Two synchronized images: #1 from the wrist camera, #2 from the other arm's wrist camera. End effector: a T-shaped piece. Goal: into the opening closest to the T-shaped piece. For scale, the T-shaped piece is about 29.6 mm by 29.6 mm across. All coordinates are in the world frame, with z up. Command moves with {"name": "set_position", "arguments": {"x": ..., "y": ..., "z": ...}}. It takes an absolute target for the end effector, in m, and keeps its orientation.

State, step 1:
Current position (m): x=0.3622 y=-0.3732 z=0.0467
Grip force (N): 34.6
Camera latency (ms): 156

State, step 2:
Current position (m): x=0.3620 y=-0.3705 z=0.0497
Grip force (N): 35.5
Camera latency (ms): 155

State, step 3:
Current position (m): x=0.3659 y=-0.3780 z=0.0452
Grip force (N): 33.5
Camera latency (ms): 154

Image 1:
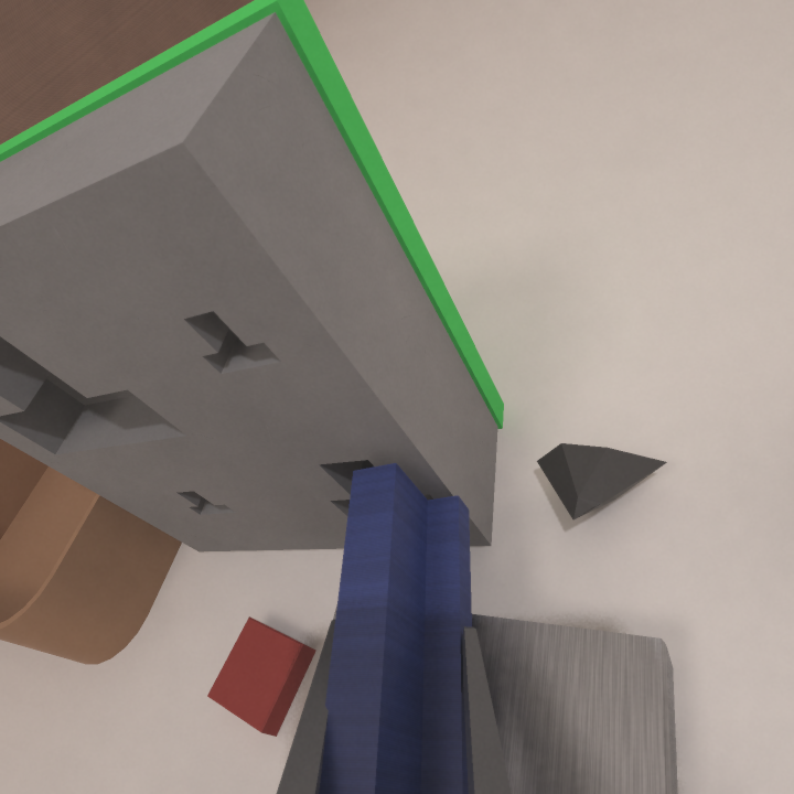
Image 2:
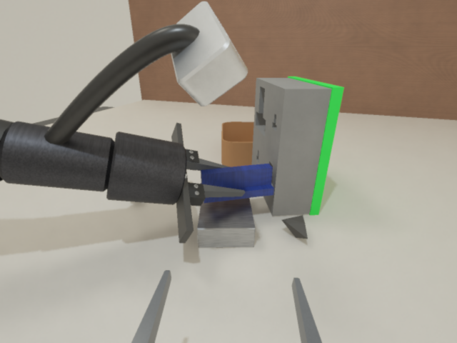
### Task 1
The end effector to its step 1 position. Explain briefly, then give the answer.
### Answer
Now at x=0.3659 y=-0.3780 z=0.0452
Move by x=-0.0037 y=0.0048 z=0.0015
x: 0.3659 - 0.0037 = 0.3622
y: -0.3780 + 0.0048 = -0.3732
z: 0.0452 + 0.0015 = 0.0467
Answer: {"name": "set_position", "arguments": {"x": 0.3622, "y": -0.3732, "z": 0.0467}}
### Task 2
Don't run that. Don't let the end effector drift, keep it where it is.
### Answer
{"name": "set_position", "arguments": {"x": 0.3659, "y": -0.3780, "z": 0.0452}}
